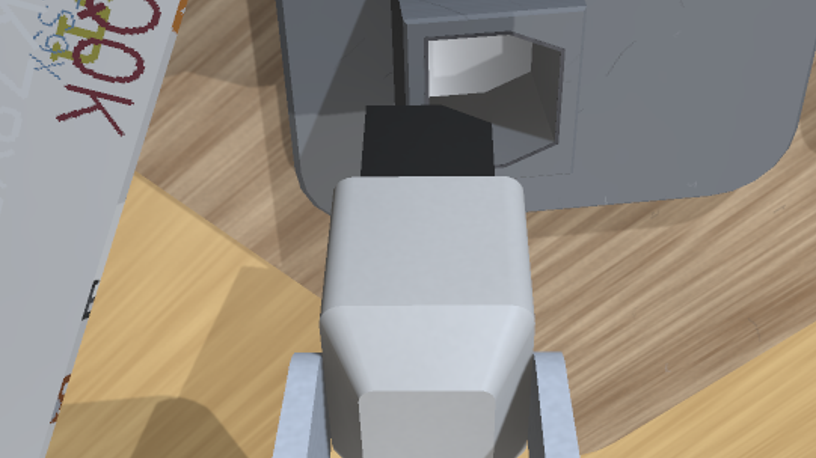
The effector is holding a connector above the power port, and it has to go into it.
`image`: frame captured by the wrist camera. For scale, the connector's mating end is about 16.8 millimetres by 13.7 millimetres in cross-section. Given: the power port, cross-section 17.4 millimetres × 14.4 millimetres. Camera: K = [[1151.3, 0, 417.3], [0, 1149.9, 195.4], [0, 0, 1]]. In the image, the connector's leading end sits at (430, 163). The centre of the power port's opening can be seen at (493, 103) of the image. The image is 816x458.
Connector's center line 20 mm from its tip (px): (429, 288)
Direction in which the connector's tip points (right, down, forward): [0.01, -0.65, 0.76]
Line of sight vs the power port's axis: 36°
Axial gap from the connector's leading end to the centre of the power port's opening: 1.0 mm
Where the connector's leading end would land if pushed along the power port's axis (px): (429, 158)
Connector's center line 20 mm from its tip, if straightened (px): (453, 285)
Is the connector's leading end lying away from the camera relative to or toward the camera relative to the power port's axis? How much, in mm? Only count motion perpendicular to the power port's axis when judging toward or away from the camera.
5.5 mm away
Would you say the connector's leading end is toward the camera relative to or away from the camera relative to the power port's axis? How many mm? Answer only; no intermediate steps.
5.5 mm away
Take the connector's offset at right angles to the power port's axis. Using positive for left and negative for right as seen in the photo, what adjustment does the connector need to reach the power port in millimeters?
-8.5 mm
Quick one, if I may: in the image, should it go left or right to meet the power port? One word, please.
right
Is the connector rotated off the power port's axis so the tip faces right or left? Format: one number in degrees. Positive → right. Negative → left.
+7
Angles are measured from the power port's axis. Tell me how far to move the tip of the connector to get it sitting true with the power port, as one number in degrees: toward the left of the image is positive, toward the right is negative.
7°
